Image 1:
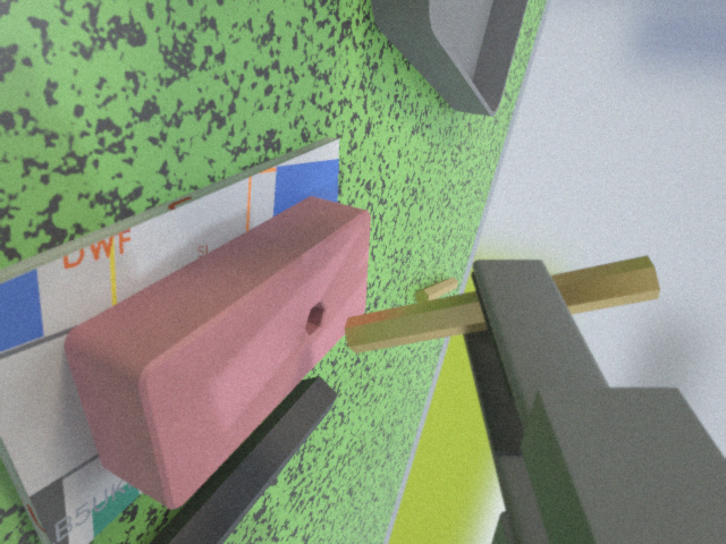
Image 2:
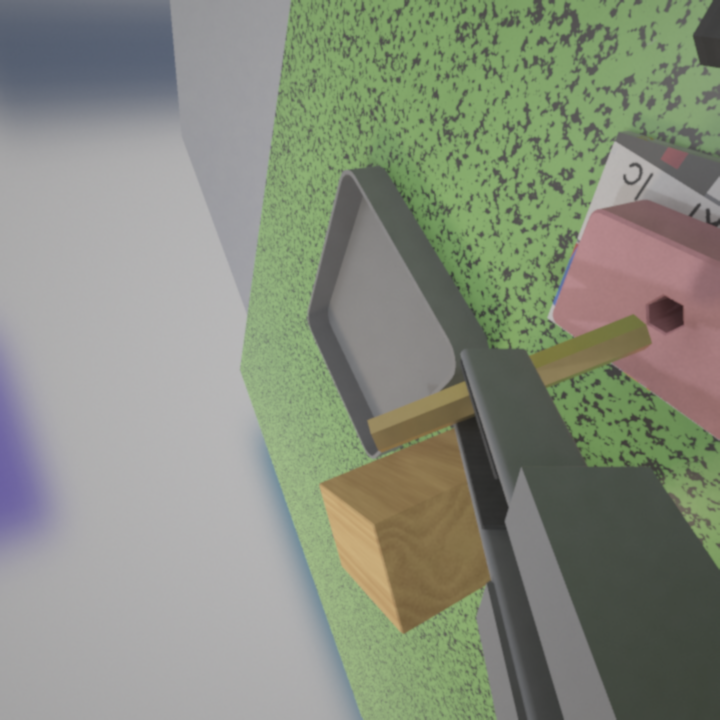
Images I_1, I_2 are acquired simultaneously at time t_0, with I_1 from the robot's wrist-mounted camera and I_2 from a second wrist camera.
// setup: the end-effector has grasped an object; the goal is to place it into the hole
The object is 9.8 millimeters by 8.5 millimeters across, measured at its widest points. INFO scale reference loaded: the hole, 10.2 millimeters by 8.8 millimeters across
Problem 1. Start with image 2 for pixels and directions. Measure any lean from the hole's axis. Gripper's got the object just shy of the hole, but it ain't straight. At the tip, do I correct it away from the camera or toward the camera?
Away
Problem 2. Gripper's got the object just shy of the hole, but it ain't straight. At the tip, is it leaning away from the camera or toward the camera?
Toward
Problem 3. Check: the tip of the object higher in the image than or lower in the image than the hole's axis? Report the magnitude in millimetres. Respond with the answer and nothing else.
Lower, 2 mm
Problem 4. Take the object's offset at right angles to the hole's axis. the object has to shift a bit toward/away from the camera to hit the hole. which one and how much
away, 1 mm
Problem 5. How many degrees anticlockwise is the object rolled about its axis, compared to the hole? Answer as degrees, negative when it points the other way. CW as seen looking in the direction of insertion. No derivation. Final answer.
+6
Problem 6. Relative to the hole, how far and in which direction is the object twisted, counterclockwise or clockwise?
It's twisted 6° counterclockwise.
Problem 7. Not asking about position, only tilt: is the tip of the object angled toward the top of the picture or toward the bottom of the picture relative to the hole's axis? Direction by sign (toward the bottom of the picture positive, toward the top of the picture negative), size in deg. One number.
-1
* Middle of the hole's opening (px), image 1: (316, 319)
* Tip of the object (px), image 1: (351, 335)
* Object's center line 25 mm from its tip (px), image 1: (443, 317)
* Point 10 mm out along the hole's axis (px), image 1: (347, 330)
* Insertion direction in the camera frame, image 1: [-0.88, -0.27, 0.38]
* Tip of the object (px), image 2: (639, 331)
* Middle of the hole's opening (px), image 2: (664, 315)
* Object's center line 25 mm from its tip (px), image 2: (543, 369)
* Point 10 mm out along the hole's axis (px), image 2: (640, 324)
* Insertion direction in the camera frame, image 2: [0.88, -0.27, 0.38]
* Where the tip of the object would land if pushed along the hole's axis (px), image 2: (669, 320)
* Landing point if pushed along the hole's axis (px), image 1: (312, 320)
